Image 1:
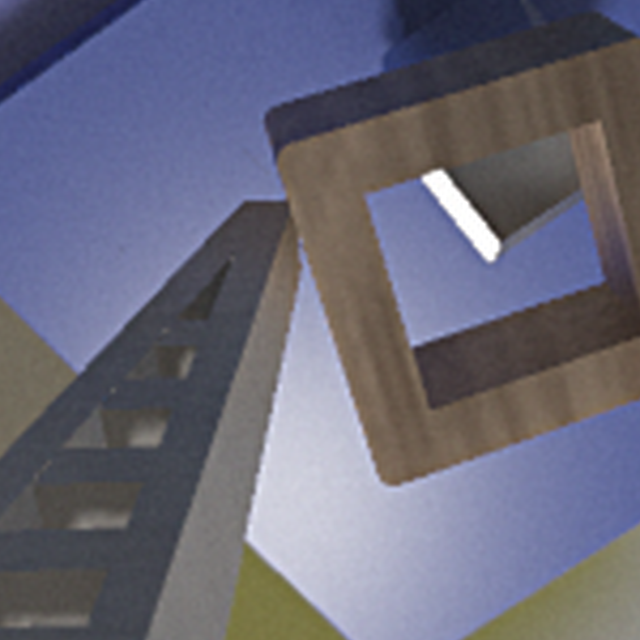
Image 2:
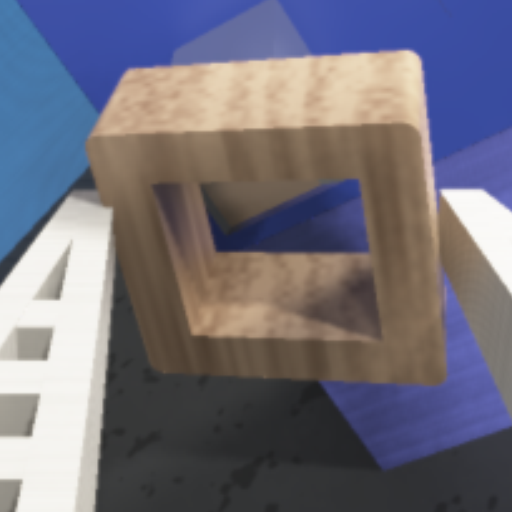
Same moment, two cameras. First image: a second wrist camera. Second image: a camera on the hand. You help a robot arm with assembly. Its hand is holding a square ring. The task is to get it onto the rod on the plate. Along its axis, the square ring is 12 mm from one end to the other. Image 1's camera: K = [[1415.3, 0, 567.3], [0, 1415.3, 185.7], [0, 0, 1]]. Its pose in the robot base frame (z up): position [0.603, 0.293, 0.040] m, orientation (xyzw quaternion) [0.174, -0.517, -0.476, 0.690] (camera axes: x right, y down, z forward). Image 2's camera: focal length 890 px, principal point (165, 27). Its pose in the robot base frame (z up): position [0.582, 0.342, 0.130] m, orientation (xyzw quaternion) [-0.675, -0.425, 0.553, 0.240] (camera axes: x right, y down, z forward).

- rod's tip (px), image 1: (515, 159)
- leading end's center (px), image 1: (479, 219)
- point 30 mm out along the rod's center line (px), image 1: (566, 321)
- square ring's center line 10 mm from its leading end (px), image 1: (507, 259)
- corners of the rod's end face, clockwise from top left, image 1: (422, 147), (532, 70), (606, 171), (498, 244)
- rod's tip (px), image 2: (248, 167)
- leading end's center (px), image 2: (285, 182)
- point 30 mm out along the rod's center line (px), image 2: (237, 368)
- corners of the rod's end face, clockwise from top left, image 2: (175, 149), (267, 102), (321, 184), (230, 227)
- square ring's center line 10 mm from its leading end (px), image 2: (271, 249)
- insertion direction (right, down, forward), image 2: [0.11, -0.39, 0.91]
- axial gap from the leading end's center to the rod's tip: 6.6 mm
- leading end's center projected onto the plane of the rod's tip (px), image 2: (285, 149)
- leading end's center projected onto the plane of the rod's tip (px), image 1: (472, 188)
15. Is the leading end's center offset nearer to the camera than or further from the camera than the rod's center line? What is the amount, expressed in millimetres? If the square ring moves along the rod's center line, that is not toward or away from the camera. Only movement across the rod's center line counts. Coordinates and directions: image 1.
1.6 mm further
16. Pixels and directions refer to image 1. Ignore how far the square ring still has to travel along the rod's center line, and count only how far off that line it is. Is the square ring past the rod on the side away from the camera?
Yes
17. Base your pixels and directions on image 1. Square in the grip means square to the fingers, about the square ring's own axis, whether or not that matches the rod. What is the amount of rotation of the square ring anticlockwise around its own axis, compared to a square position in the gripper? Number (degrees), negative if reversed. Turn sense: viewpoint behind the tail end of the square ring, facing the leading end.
+12.7
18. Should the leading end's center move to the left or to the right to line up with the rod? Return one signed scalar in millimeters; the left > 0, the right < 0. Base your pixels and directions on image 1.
-4.4
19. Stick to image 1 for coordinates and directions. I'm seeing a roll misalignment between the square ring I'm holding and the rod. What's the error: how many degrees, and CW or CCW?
21.4° CW
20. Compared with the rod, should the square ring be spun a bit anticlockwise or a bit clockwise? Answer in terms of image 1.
anticlockwise
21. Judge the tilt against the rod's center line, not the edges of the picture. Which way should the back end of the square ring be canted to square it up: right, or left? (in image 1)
It should be canted left.
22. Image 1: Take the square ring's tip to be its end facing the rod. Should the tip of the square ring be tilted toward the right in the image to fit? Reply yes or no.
yes
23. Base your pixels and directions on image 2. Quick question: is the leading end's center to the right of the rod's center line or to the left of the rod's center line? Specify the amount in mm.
4.0 mm right
